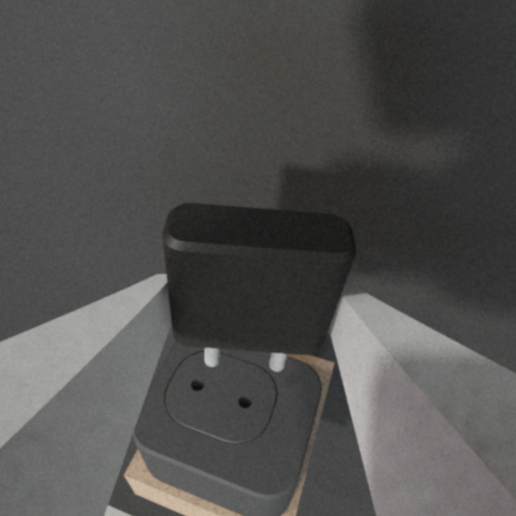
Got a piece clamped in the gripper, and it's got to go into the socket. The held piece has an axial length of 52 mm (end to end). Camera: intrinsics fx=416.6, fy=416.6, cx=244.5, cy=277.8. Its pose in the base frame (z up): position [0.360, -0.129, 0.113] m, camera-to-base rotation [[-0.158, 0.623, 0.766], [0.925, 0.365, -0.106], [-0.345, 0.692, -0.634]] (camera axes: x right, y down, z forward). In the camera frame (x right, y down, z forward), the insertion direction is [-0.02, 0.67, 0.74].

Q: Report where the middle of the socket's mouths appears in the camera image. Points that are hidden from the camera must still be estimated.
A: (221,393)

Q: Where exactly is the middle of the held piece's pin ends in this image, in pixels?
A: (244,363)

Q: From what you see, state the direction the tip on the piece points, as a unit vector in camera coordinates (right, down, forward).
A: [-0.06, 0.68, 0.73]

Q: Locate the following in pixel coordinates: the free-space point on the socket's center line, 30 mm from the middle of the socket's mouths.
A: (218,348)

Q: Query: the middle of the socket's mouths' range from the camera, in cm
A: 16.0 cm

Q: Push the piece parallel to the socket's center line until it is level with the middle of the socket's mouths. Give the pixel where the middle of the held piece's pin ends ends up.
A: (242,414)

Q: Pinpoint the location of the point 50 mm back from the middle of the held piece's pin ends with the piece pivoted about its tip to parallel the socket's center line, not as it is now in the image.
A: (248,237)

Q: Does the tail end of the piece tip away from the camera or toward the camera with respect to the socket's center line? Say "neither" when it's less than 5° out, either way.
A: neither

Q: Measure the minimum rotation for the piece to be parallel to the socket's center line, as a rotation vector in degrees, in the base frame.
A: [0, 1, 2]

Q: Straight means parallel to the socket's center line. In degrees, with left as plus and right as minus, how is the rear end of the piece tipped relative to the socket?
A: -3°

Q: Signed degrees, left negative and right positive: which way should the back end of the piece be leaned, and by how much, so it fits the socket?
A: -3°

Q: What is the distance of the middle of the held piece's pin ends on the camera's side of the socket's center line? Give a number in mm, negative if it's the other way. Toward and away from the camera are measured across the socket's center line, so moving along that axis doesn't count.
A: 8.3

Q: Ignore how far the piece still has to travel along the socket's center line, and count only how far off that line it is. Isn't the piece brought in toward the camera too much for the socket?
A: Yes

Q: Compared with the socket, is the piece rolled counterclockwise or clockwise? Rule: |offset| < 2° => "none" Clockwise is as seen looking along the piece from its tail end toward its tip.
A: counterclockwise

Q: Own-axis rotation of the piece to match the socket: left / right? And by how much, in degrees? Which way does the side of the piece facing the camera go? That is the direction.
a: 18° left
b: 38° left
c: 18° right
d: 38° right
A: a
